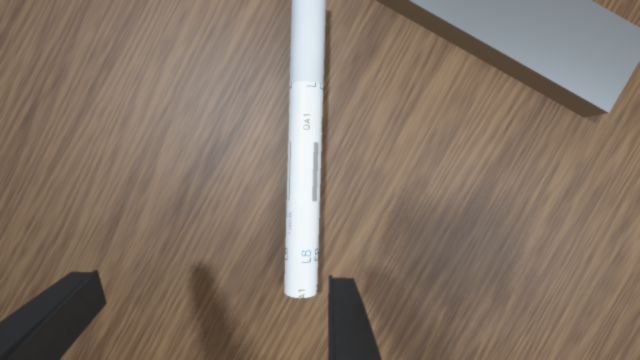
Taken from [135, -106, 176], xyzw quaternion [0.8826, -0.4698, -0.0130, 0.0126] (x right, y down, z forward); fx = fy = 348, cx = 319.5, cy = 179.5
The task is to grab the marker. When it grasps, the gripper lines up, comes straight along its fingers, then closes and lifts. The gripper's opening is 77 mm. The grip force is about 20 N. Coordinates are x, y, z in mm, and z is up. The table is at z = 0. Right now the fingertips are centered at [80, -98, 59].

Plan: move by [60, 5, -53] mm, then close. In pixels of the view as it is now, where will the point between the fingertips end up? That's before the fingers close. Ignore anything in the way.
[307, 145]

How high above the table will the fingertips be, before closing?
7 mm

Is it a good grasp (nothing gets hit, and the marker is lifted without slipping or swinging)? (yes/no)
yes

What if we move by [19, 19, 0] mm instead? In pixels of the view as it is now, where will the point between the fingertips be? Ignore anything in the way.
[200, 212]

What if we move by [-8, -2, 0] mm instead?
[206, 312]

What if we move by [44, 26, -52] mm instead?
[255, 147]
